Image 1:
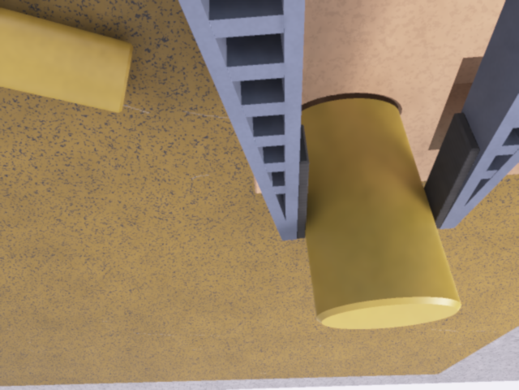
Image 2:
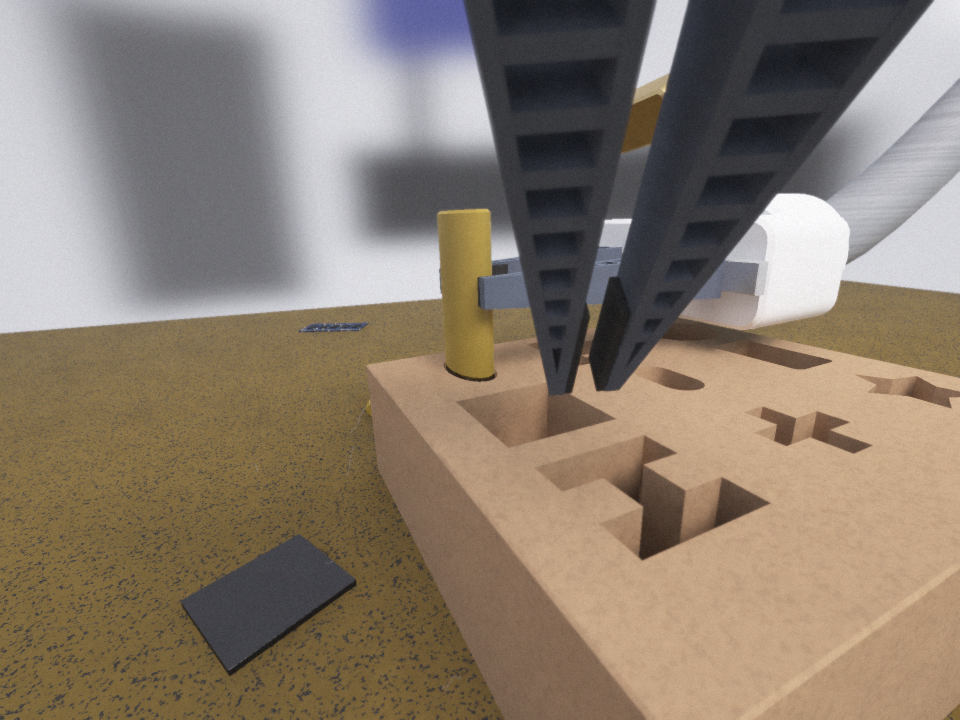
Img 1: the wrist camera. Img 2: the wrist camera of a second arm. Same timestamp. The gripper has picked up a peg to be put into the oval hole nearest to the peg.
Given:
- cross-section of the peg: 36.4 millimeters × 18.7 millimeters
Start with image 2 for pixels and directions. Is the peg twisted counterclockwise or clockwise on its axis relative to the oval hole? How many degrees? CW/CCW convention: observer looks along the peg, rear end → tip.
0.0°
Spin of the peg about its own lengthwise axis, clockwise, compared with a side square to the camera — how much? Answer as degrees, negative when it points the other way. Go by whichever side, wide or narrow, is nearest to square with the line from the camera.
-23.5
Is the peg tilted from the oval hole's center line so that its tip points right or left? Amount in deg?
0.0°
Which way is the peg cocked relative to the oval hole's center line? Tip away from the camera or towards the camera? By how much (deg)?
0.1° away
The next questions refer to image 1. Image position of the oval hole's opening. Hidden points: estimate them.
[344, 116]
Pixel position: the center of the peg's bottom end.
[344, 117]
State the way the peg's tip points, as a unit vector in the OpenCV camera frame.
[-0.06, -0.82, 0.57]
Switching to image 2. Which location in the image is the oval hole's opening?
[469, 368]
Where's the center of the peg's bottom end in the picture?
[469, 368]
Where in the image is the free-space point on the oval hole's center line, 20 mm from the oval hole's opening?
[467, 326]
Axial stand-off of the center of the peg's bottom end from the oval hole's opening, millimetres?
0.2 mm
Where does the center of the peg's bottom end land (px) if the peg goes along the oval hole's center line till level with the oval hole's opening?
[469, 368]
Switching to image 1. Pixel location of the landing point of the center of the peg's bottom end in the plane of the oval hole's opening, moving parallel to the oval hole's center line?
[344, 116]
